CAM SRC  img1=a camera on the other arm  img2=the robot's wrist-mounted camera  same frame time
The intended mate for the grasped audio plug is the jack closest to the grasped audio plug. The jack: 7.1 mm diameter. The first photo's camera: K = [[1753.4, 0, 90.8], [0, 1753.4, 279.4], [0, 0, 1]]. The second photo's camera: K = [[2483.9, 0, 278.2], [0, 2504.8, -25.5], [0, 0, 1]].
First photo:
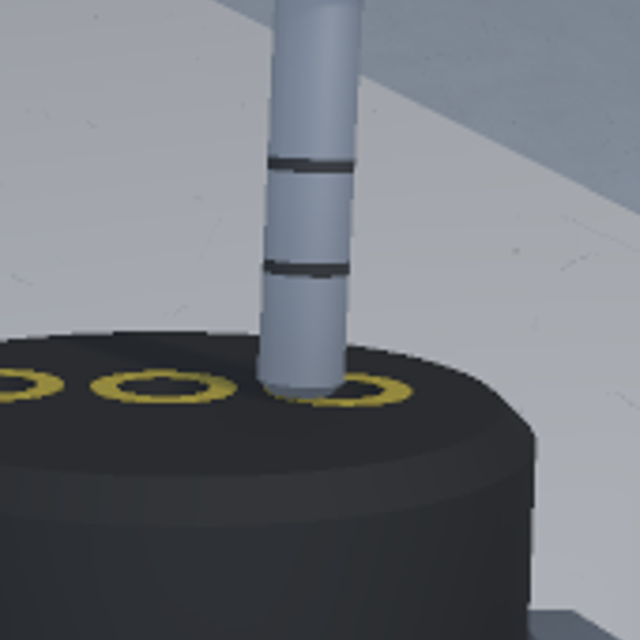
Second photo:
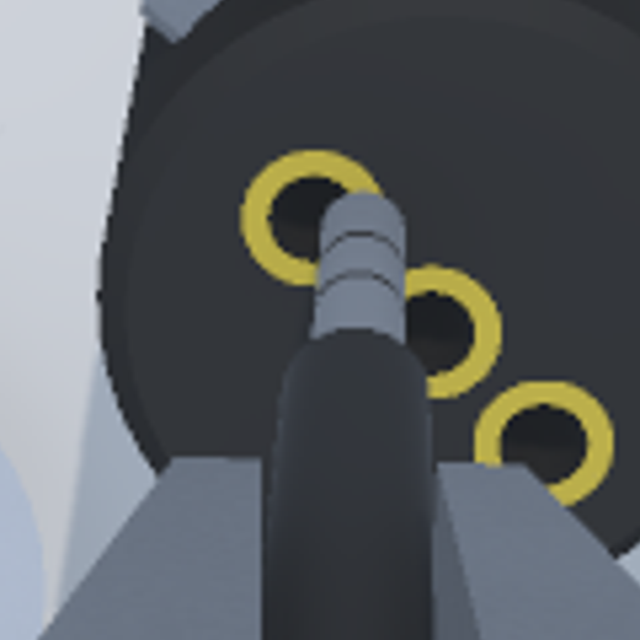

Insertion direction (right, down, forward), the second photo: [0.01, -0.27, 0.96]
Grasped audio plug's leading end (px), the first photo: [300, 392]
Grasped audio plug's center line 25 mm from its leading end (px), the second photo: [357, 363]
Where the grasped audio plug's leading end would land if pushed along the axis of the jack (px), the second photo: [363, 224]
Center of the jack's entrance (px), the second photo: [314, 219]
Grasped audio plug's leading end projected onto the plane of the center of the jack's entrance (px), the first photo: [300, 395]
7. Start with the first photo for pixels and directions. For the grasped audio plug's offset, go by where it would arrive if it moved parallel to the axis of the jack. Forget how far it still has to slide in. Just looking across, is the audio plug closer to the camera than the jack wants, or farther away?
closer
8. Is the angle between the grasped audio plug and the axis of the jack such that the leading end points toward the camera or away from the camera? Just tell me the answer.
Toward
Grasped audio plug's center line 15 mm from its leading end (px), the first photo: [309, 190]
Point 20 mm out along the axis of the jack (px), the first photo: [343, 123]
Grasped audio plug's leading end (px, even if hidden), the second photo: [363, 226]
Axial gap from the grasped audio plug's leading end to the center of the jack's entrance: 0.2 mm
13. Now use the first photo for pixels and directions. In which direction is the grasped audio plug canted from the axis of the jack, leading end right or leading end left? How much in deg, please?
Left, 2 degrees
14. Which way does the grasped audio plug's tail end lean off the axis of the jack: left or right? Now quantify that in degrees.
Right, 2 degrees
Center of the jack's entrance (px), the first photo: [337, 389]
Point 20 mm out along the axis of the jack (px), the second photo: [316, 325]
